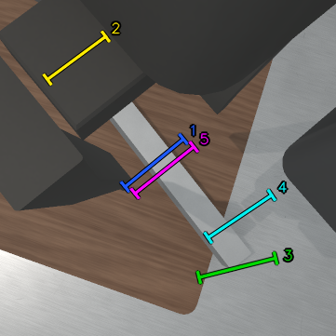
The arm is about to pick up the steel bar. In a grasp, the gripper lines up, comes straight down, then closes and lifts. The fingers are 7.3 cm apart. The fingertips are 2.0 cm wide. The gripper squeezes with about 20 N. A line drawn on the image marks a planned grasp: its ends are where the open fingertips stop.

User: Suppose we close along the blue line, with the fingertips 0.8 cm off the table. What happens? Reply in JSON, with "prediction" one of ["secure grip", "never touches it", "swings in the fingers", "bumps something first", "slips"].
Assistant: {"prediction": "secure grip"}
